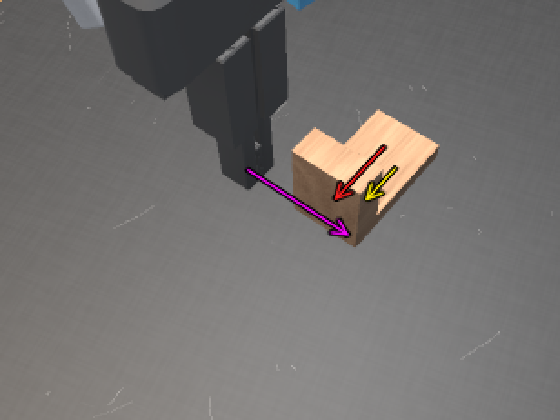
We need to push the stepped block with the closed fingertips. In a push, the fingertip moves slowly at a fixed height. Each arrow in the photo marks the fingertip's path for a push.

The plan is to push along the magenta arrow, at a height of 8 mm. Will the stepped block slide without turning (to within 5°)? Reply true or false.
false
